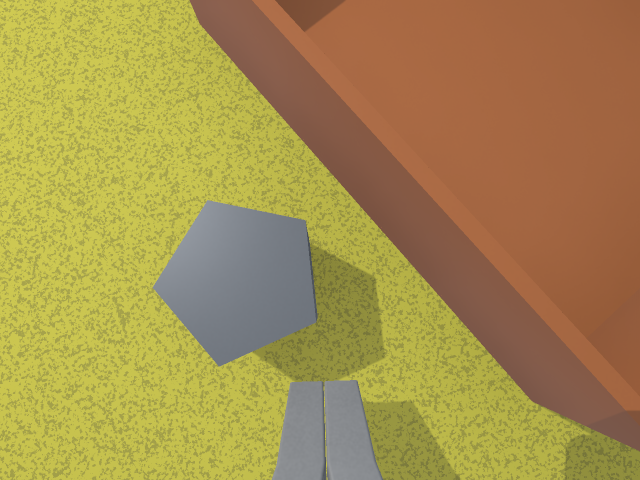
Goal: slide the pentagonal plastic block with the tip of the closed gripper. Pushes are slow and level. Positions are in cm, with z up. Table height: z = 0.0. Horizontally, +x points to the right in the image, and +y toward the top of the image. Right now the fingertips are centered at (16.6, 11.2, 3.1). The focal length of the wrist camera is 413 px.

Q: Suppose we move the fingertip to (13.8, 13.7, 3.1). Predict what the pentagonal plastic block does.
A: It slides, and turns clockwise by about 25° (seen from above).

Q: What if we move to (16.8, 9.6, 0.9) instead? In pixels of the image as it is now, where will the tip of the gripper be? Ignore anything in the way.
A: (332, 436)

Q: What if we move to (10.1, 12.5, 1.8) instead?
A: (98, 340)

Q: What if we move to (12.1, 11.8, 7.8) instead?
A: (15, 427)
